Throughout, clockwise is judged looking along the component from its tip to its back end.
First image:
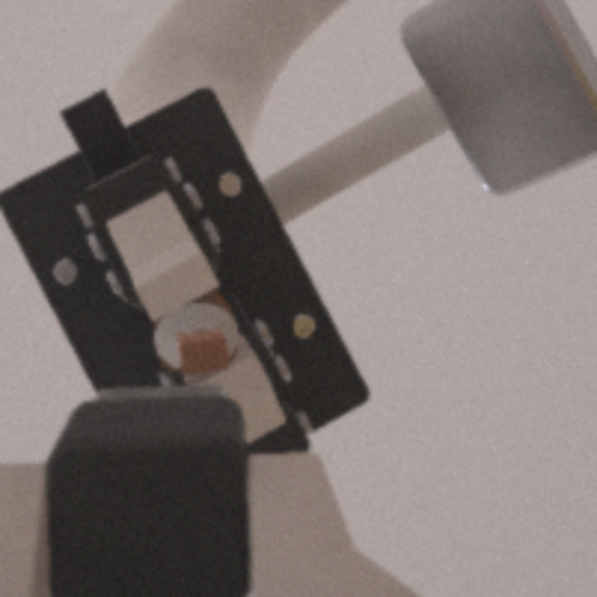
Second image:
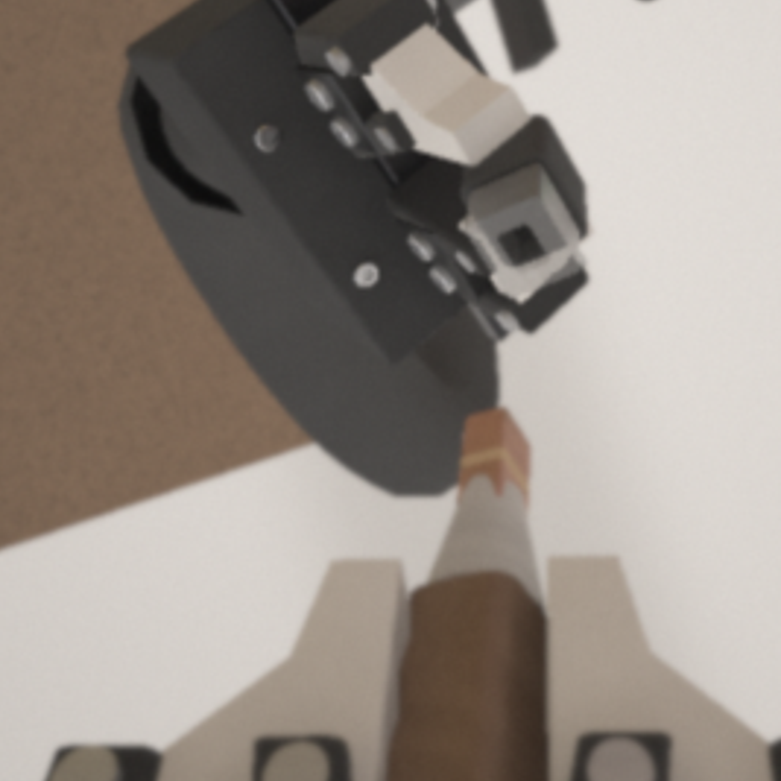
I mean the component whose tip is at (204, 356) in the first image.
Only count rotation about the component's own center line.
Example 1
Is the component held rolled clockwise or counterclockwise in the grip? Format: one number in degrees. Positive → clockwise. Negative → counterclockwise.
21.6
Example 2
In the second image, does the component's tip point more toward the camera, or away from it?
away
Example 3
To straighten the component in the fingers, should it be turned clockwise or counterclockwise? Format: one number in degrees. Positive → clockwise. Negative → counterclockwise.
-21.6
